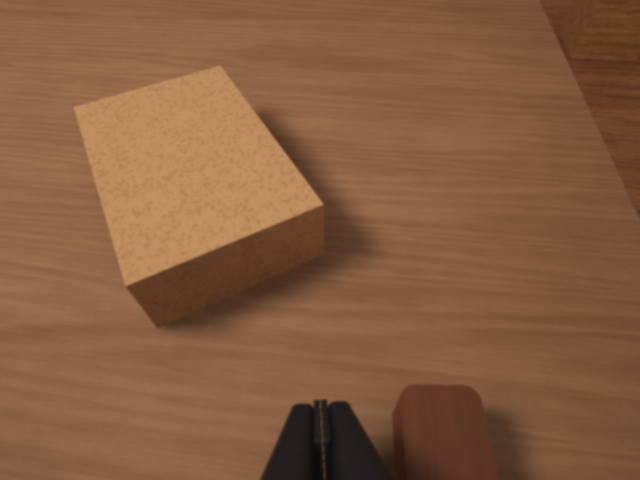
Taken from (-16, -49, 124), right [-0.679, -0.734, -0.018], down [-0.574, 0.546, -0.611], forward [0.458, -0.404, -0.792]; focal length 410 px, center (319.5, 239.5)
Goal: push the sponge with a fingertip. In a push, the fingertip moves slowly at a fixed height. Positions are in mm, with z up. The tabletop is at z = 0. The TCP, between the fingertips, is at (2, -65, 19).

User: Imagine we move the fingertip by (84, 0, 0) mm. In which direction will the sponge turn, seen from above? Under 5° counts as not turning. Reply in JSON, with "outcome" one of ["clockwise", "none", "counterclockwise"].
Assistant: {"outcome": "clockwise"}

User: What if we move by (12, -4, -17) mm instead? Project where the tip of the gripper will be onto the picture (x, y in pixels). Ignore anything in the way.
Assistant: (304, 401)
